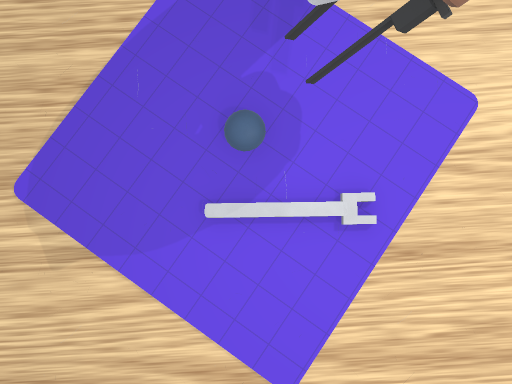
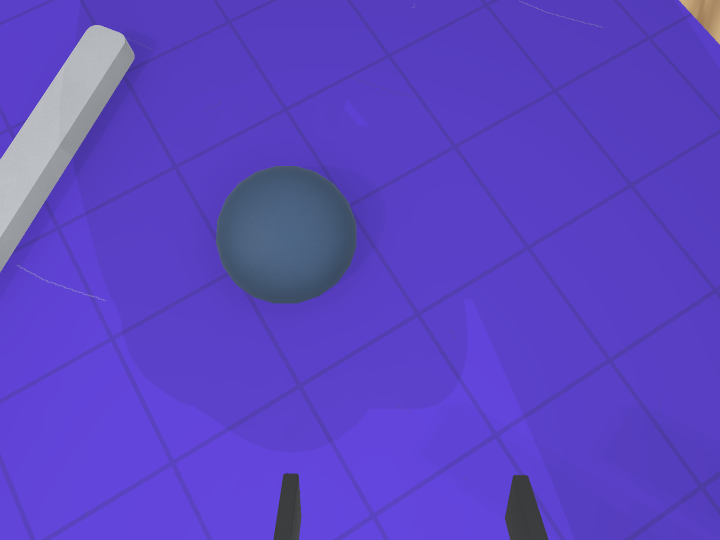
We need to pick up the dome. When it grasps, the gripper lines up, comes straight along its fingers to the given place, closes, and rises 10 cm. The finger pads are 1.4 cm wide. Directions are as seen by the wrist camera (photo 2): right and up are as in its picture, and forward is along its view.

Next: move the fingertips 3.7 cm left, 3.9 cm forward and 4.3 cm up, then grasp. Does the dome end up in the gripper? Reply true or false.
false

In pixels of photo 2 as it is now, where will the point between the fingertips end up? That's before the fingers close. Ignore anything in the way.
(263, 288)

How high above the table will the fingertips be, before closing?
1.1 cm

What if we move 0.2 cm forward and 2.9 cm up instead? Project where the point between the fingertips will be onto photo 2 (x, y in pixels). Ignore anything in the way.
(403, 357)

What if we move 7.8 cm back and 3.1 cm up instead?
(481, 492)
